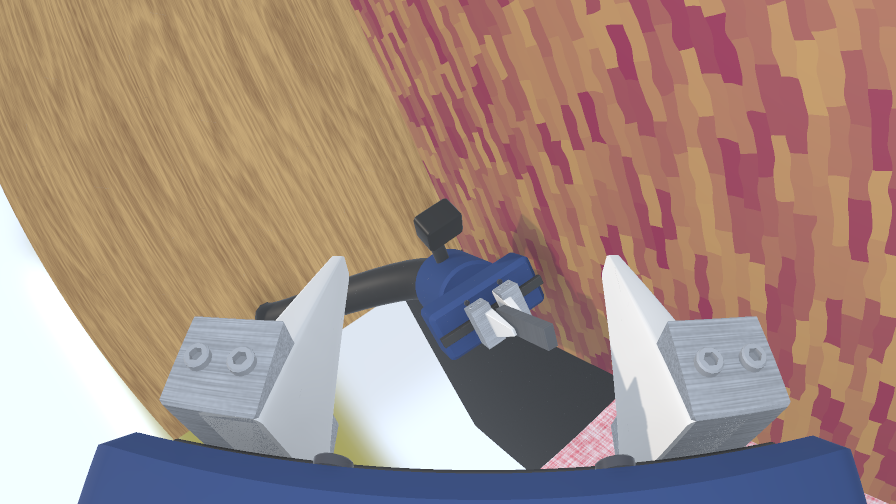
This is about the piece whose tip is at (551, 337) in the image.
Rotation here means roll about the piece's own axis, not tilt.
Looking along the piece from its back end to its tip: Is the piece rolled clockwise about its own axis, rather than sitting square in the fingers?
no
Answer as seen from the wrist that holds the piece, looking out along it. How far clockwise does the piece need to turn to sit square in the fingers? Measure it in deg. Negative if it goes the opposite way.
10
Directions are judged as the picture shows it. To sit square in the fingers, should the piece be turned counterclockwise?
yes
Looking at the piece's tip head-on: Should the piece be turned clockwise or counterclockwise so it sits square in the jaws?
counterclockwise
